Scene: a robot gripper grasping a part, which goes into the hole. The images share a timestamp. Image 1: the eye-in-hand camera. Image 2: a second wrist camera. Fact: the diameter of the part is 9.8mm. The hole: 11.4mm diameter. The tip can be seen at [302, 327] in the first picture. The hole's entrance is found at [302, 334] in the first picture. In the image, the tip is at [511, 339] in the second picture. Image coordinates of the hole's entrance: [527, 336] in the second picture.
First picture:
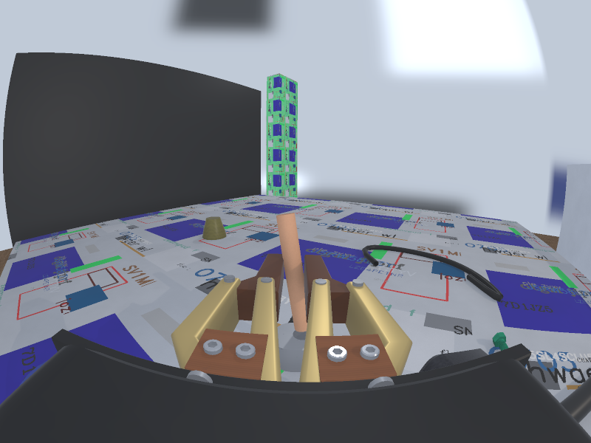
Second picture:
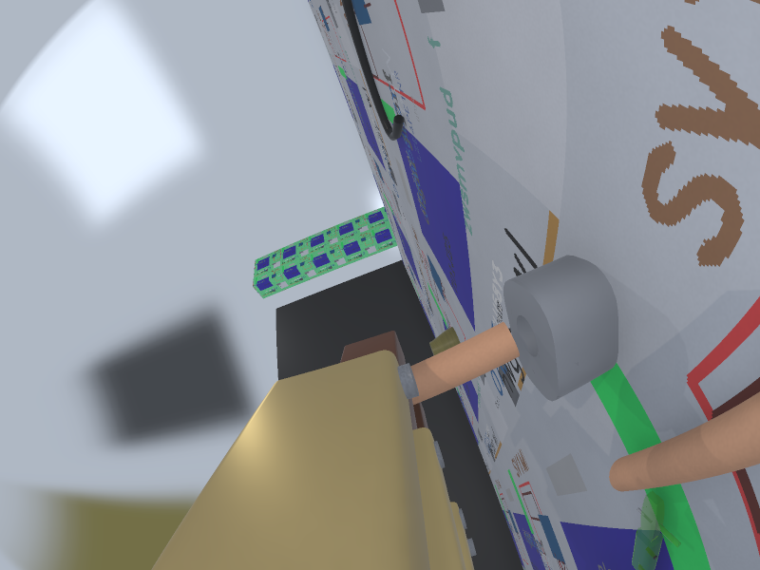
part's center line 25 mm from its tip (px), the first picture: [296, 289]
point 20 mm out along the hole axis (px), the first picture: [303, 306]
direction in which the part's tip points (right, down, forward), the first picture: [0.14, 0.98, 0.10]
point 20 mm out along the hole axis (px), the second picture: [454, 367]
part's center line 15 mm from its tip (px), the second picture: [458, 364]
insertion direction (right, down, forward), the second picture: [0.93, -0.36, -0.05]
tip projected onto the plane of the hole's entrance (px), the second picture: [524, 333]
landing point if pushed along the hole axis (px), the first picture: [302, 332]

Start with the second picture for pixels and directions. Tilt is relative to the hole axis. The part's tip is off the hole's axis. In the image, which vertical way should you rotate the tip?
Down

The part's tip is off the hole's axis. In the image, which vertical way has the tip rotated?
Up

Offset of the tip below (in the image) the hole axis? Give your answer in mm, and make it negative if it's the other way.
-1.0

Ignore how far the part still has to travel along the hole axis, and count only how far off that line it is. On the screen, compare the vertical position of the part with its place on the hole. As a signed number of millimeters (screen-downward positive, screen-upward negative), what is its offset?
-1.0 mm

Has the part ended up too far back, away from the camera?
Yes

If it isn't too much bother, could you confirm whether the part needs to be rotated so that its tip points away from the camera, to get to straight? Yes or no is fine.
Yes

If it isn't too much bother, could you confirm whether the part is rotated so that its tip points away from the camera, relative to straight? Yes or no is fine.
No

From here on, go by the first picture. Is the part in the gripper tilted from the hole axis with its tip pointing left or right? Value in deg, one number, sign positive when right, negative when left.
8.6
